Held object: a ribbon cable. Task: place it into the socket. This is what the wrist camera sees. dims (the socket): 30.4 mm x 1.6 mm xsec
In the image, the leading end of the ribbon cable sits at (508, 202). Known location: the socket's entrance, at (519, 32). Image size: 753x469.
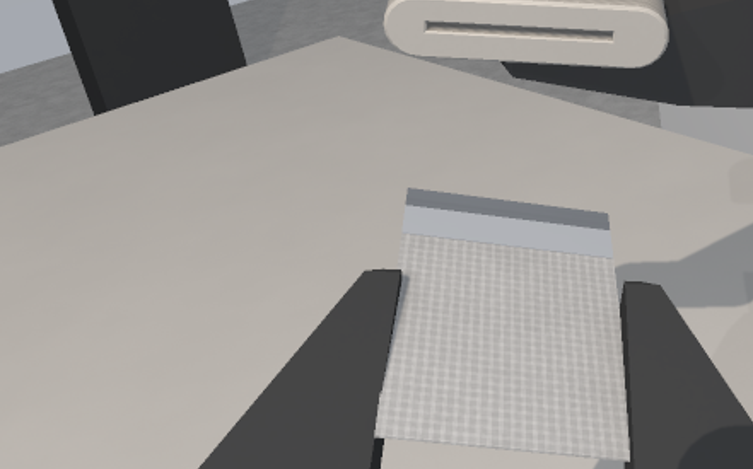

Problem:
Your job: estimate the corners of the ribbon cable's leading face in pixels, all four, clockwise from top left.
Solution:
(411, 188), (604, 212), (603, 216), (411, 191)
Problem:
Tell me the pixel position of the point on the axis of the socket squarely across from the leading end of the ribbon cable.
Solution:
(513, 136)
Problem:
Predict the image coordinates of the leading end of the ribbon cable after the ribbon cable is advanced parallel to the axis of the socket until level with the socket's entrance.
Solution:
(515, 93)
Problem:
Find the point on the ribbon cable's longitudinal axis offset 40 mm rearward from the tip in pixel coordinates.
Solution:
(508, 418)
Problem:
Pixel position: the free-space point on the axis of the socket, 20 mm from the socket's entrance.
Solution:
(515, 96)
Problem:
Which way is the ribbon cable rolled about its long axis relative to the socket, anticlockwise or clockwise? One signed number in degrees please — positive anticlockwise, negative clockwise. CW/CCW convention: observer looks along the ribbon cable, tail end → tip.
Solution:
-7
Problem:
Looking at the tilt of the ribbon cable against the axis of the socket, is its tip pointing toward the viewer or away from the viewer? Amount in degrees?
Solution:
0°
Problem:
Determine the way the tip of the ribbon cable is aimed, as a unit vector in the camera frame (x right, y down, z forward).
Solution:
[-0.02, -0.61, 0.79]
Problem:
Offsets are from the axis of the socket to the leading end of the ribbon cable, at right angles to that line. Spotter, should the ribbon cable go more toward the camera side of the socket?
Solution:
Yes
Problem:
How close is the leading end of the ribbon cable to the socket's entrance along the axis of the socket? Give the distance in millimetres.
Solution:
30 mm
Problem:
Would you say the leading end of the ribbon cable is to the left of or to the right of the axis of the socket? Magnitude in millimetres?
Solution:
0 mm
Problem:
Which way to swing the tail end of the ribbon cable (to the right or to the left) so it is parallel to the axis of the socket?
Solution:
left
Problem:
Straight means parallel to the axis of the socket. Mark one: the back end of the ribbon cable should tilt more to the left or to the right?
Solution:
left
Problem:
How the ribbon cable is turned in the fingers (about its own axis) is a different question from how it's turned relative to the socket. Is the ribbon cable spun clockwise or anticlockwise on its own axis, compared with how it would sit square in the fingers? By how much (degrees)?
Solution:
clockwise, 7°
